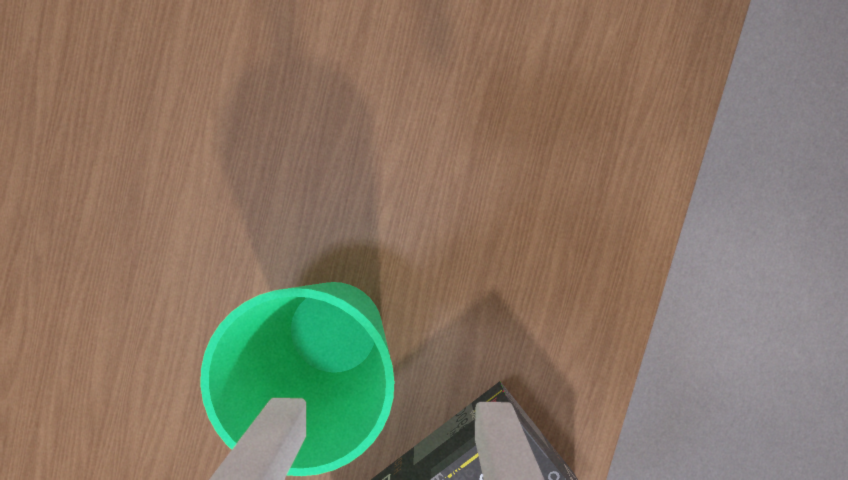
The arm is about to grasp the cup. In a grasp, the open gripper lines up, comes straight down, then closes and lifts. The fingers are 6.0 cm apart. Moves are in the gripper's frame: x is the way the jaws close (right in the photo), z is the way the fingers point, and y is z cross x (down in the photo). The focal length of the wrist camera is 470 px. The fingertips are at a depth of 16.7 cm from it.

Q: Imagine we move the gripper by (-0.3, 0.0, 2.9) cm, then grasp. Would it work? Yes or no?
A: No
